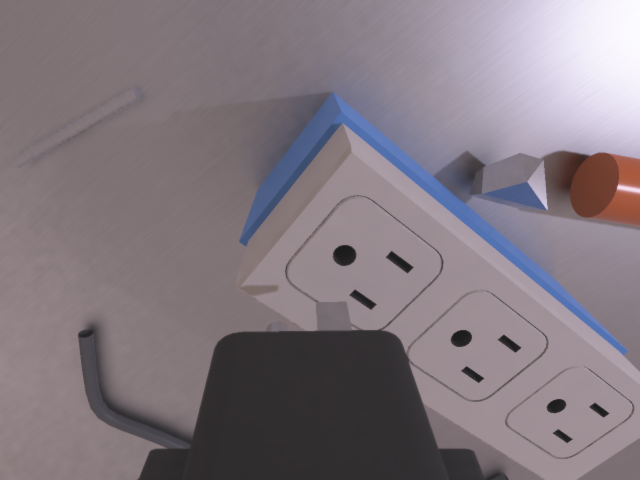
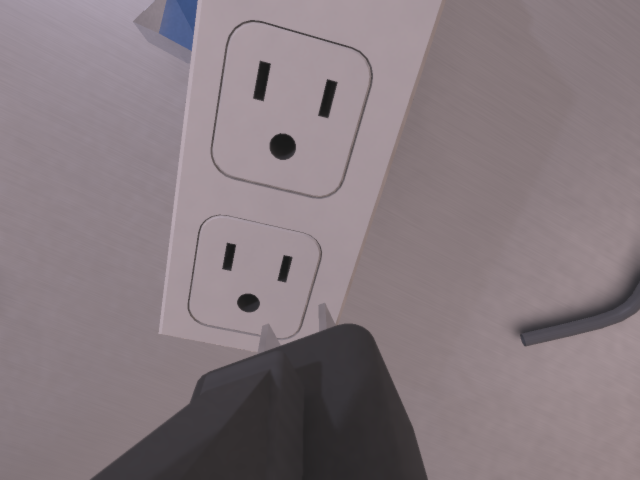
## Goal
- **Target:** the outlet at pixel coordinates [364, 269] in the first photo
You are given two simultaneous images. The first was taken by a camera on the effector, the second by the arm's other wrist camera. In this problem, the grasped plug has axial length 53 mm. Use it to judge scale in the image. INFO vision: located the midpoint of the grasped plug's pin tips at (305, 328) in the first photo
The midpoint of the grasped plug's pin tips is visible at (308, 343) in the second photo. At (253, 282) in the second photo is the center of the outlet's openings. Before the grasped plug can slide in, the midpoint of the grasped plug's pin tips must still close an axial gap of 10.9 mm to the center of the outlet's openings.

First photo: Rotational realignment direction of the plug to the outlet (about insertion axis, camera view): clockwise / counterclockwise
clockwise

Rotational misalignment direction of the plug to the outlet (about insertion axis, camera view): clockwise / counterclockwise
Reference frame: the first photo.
counterclockwise

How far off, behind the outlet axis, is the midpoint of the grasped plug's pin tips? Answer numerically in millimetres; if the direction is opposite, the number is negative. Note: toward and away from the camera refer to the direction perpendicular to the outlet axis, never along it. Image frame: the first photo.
6.7

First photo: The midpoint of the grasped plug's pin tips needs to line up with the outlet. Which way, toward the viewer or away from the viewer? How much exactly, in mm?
6.7 mm toward

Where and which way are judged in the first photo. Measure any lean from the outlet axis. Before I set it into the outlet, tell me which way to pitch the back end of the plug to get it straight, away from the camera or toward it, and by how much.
Toward the camera by 2°

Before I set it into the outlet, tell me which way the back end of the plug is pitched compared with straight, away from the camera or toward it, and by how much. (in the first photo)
Away from the camera by 2°

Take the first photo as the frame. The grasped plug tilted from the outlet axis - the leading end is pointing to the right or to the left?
left

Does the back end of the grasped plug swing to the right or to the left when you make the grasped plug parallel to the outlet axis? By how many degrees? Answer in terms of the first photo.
2° left
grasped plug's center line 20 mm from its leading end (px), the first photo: (308, 403)
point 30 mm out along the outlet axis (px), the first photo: (385, 359)
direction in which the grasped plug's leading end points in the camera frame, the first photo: [-0.07, -0.45, 0.89]
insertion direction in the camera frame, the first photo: [-0.03, -0.42, 0.91]
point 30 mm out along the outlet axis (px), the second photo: (229, 376)
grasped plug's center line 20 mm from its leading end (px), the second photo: (308, 414)
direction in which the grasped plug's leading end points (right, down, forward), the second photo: [-0.03, -0.38, 0.92]
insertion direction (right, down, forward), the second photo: [-0.02, -0.42, 0.91]
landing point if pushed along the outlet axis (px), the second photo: (309, 313)
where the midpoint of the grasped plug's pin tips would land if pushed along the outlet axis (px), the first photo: (306, 300)

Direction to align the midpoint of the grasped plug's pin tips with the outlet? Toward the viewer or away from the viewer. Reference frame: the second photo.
toward

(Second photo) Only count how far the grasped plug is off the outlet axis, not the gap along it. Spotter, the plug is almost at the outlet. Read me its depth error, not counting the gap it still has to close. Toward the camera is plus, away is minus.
-7.0 mm
